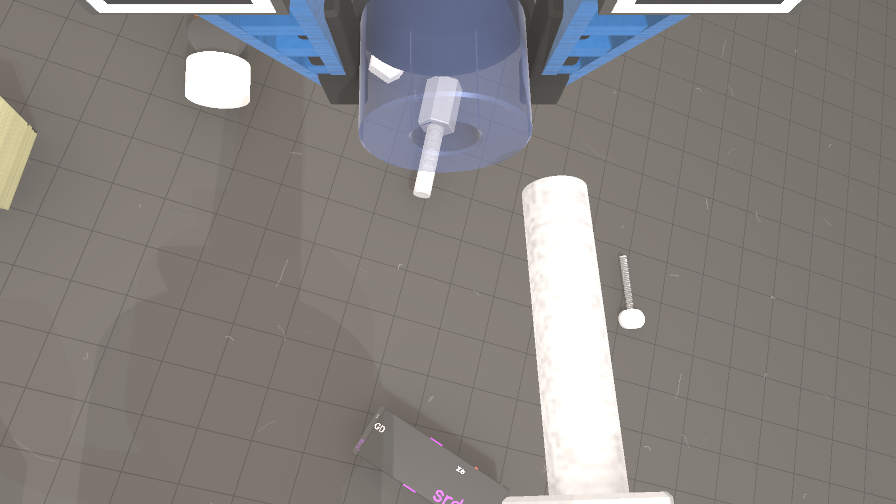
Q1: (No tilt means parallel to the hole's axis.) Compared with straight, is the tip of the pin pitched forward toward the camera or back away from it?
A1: The tip is pitched back away from the camera.
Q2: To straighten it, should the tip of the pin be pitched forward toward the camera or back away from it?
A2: The tip should be pitched forward toward the camera.
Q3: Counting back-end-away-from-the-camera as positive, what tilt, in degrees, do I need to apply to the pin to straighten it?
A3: 7 degrees
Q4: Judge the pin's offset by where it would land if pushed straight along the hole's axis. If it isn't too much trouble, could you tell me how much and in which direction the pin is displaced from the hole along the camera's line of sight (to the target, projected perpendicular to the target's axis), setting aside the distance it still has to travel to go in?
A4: 3.5 mm away from the camera
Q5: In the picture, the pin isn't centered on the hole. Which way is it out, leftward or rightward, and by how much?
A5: Rightward, 13.8 mm
